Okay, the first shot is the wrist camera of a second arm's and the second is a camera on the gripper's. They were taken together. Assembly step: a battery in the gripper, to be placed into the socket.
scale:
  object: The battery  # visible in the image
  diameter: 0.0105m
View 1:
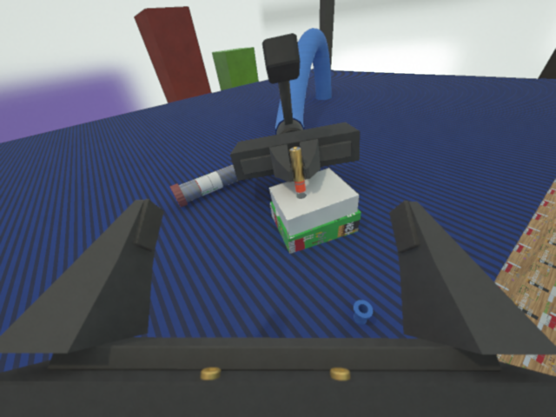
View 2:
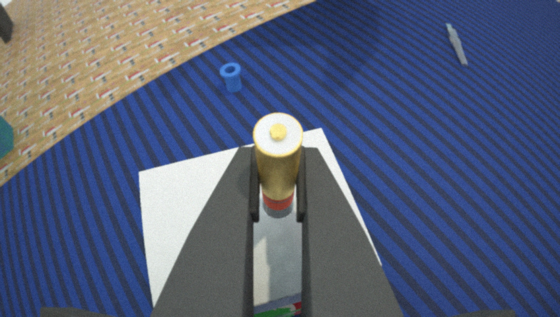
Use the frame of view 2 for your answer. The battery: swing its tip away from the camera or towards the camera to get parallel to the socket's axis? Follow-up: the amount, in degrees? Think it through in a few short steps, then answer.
If it were straight, the battery would be seen about 27° from end-on
It's seen about 17° from end-on
Its back end leans 27 - 17 = 10° towards the camera, so its tip points away from the camera
So: towards, 10°

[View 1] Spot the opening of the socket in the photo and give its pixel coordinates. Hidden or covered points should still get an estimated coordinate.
(301, 195)

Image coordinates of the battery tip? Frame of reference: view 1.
(300, 190)

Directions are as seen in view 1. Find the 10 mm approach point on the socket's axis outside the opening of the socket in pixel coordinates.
(300, 187)

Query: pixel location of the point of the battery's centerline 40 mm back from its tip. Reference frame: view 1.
(295, 153)

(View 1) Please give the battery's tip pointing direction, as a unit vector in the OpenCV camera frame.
[0.17, 0.84, 0.51]

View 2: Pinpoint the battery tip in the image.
(278, 195)

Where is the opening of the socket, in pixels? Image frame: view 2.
(278, 203)

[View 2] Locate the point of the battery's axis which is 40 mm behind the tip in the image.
(278, 141)

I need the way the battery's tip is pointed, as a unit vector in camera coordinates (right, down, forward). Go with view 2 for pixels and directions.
[-0.01, 0.40, 0.92]

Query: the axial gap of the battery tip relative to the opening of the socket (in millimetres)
6.4 mm

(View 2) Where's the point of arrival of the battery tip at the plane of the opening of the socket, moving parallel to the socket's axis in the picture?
(278, 203)

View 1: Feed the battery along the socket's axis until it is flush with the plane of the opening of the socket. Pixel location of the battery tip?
(301, 195)

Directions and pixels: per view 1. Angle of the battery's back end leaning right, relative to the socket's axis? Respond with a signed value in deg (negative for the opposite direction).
-1
